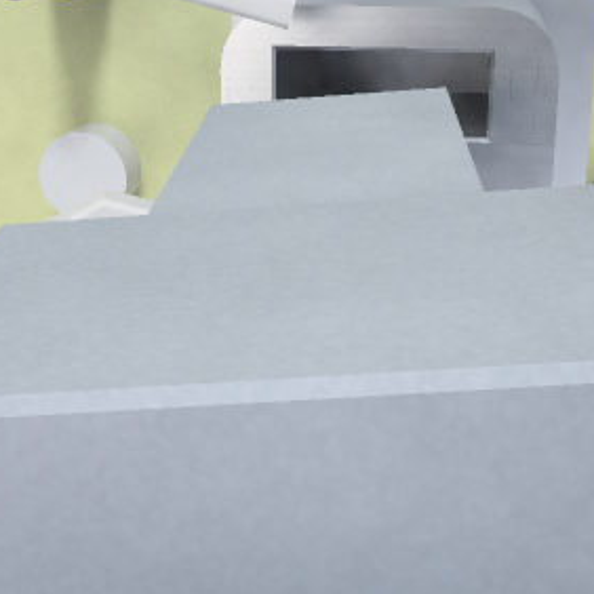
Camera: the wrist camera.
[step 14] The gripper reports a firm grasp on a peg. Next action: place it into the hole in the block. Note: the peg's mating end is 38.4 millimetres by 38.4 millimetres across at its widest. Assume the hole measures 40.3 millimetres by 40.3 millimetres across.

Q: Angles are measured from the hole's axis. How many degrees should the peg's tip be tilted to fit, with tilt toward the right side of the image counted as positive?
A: 6.1°
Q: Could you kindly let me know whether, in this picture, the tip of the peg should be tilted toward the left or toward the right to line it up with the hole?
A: The tip should be tilted toward the right.
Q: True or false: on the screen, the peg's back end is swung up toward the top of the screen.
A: False
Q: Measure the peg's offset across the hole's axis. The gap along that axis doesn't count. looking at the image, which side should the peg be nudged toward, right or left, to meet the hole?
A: right
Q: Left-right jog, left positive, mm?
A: -5 mm
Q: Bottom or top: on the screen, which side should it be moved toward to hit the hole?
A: top
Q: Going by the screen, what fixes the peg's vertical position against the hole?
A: Bring it higher
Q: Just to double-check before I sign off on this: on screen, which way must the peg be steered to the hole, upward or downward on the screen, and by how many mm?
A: Upward, 3 mm
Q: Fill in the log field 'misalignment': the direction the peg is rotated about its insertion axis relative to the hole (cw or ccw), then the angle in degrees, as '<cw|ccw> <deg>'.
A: ccw 4.6
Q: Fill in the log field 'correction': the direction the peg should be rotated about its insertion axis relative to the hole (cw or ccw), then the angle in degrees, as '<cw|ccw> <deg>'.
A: cw 4.6
